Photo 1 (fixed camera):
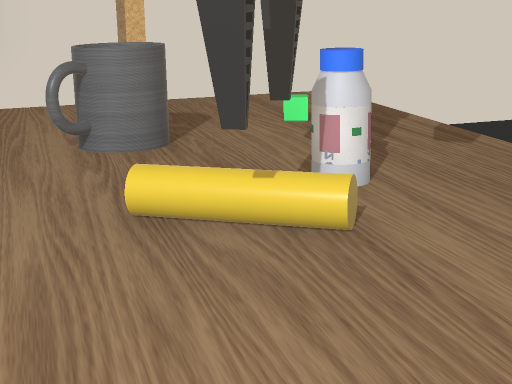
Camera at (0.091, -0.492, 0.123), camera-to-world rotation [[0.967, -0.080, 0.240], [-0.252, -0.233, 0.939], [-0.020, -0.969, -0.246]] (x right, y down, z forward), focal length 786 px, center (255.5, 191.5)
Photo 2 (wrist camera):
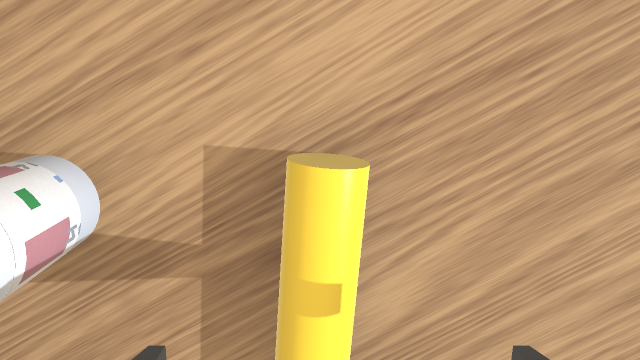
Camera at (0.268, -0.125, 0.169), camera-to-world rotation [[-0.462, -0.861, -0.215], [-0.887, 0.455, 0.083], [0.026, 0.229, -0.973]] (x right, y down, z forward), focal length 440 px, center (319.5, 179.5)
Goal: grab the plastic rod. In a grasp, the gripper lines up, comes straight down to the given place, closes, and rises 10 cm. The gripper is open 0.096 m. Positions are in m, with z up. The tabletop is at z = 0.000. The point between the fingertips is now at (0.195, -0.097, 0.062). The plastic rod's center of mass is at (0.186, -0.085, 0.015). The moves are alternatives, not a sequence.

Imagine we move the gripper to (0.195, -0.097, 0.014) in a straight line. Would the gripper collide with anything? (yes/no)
no

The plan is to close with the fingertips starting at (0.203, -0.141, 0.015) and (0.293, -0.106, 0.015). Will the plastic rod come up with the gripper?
No

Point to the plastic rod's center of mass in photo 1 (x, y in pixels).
(239, 195)

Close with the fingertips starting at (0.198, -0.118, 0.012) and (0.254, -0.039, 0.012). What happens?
A finger hits the bottle on the way in.

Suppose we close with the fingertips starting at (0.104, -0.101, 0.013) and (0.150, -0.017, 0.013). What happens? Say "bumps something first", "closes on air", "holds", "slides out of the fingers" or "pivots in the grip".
holds

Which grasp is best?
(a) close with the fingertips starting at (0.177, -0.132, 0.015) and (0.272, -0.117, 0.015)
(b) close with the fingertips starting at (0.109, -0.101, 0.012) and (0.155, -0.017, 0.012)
(b)
